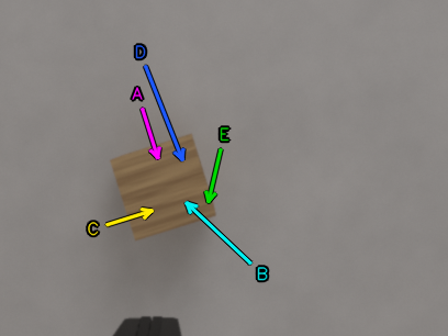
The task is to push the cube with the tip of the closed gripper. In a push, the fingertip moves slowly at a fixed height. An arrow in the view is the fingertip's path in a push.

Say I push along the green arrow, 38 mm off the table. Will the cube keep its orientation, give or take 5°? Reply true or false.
false

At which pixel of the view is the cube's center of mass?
[165, 183]
